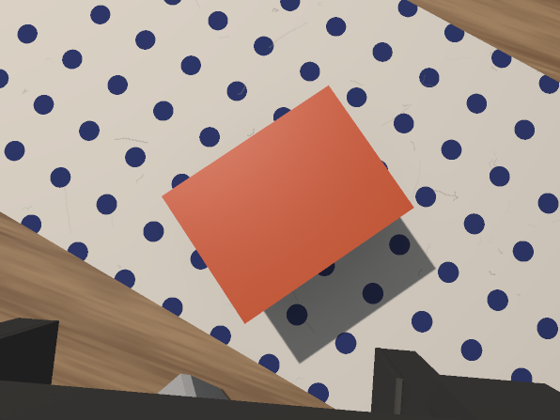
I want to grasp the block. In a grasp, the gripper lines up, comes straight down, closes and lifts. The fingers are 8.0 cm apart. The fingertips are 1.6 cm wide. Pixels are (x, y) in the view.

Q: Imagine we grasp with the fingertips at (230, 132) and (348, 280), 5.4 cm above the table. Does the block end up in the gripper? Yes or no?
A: Yes
